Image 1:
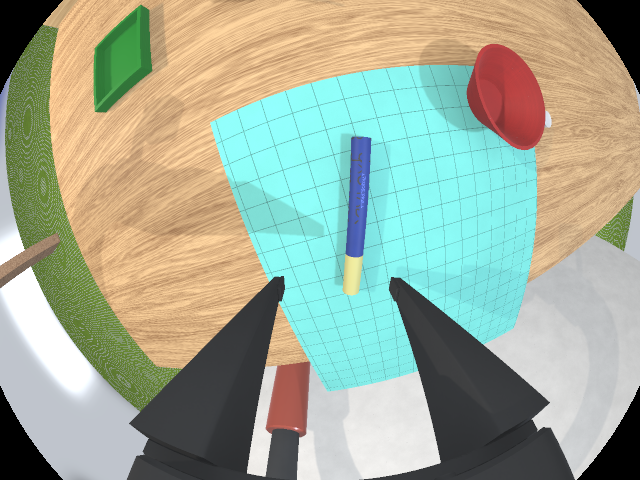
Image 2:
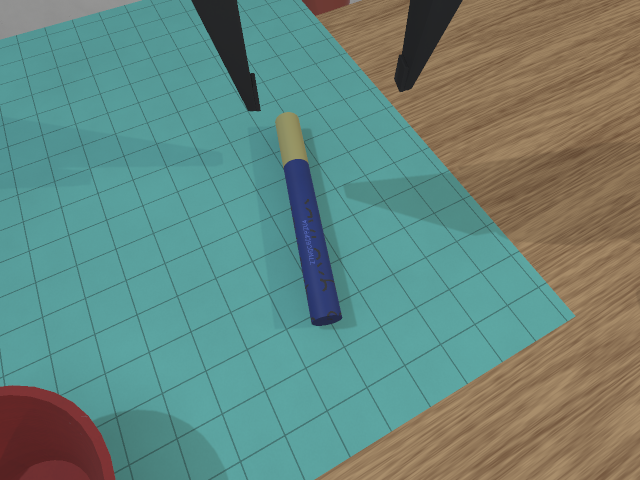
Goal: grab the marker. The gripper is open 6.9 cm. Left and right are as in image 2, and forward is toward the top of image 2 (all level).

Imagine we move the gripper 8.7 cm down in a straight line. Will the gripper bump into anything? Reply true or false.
true
